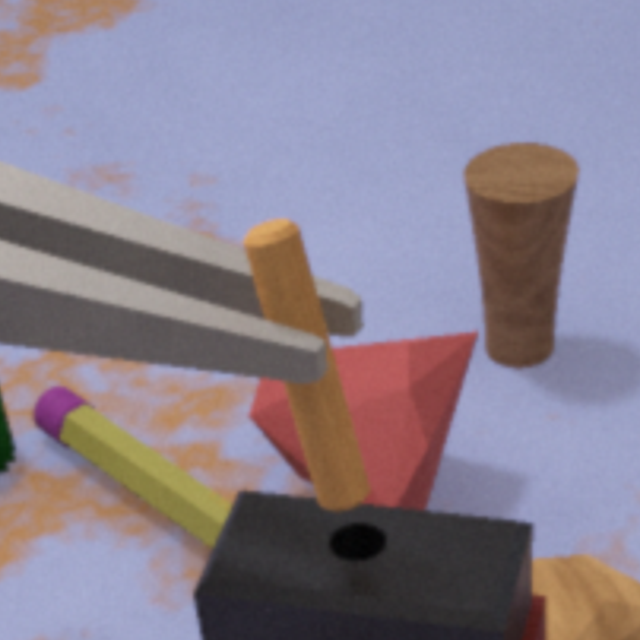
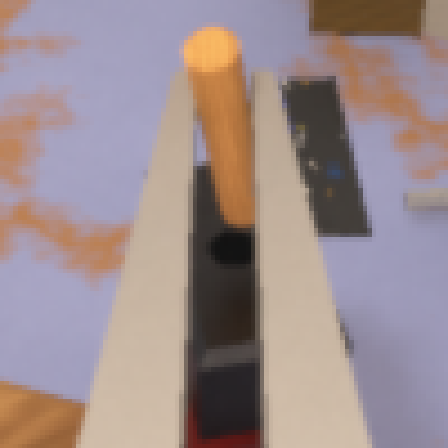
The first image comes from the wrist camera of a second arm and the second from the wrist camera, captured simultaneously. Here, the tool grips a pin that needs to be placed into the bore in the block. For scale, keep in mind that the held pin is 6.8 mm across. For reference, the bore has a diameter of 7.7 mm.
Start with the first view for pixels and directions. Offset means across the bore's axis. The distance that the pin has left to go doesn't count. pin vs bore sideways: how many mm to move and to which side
1.1 mm, right
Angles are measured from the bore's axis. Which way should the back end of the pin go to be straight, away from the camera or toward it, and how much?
Toward the camera, 15 degrees.
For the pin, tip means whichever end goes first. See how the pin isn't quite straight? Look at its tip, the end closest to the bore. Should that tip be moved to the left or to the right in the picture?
Left
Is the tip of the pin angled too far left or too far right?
Too far right
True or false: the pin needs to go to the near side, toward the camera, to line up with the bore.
False
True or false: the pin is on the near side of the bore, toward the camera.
True
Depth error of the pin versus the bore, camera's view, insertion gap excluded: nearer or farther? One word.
nearer
